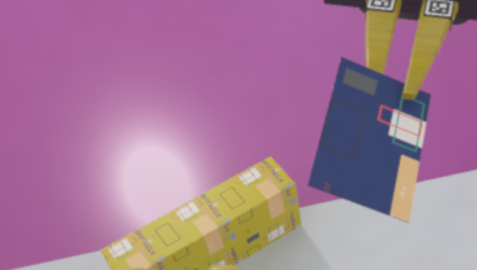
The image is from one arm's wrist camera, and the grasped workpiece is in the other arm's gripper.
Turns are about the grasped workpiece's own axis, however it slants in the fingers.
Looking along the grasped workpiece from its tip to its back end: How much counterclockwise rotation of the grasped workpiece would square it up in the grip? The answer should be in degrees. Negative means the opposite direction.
23.4
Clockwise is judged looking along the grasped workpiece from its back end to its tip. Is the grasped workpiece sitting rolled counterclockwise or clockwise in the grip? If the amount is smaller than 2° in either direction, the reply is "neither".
counterclockwise
